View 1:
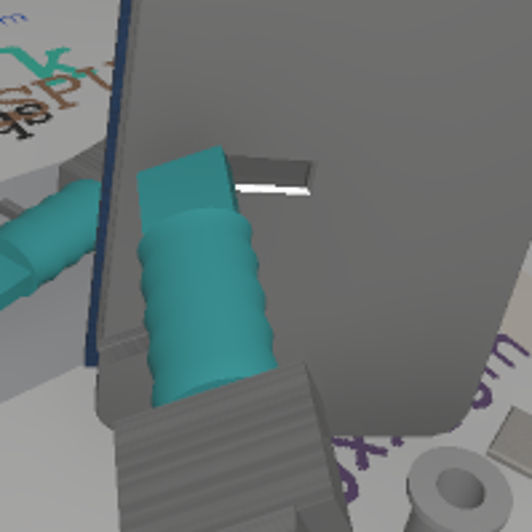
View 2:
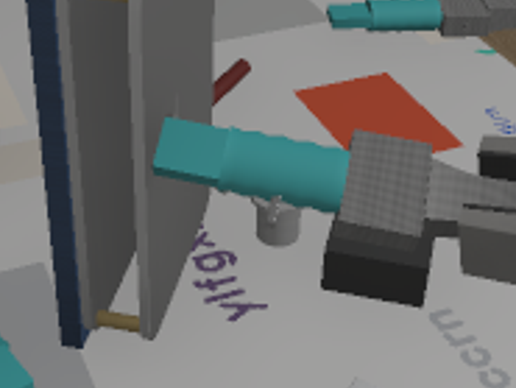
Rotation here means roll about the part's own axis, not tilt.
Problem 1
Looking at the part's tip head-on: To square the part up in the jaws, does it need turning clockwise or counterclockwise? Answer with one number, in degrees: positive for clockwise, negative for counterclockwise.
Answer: -14
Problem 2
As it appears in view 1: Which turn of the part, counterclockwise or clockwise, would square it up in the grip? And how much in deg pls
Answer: Clockwise, 14 deg
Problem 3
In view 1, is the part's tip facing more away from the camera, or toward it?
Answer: Away
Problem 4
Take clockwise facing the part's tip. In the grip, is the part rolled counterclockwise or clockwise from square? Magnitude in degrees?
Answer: Clockwise, 14 deg
